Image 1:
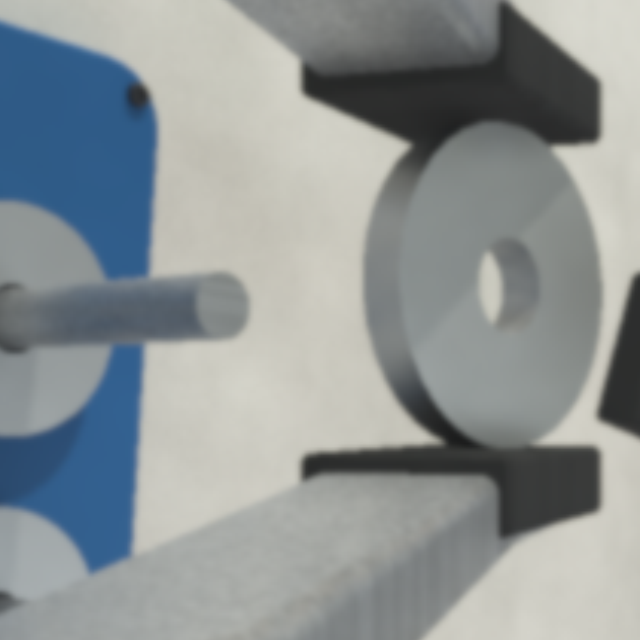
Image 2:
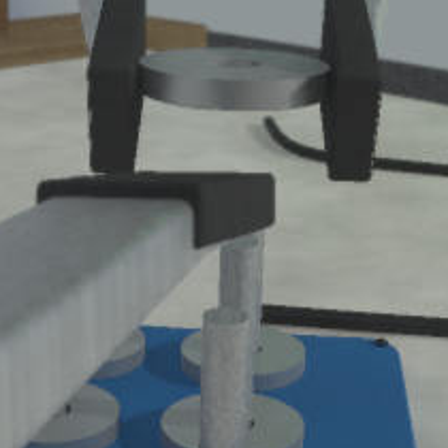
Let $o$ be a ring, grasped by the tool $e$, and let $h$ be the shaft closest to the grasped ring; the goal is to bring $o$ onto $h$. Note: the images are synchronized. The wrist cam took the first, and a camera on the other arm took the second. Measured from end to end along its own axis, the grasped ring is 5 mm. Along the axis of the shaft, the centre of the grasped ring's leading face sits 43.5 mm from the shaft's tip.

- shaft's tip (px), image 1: (223, 305)
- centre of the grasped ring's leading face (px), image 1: (472, 288)
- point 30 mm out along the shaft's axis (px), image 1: (394, 295)
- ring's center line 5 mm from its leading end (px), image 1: (507, 286)
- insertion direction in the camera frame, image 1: [-0.80, 0.00, 0.60]
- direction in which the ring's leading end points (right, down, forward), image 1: [-0.80, 0.00, 0.60]
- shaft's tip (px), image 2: (225, 316)
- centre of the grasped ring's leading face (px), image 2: (233, 91)
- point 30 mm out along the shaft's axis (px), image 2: (231, 165)
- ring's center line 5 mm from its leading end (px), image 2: (234, 65)
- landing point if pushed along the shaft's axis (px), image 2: (225, 312)
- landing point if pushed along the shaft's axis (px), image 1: (210, 305)

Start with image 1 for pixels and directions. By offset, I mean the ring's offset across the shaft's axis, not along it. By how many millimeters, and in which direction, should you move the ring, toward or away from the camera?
2.1 mm away from the camera

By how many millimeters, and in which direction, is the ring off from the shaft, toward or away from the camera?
2.1 mm toward the camera

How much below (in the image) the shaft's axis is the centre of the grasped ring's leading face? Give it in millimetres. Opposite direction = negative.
-0.2

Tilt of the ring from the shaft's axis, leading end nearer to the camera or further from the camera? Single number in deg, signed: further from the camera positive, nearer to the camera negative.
0

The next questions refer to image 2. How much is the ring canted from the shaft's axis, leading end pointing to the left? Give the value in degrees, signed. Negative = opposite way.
0
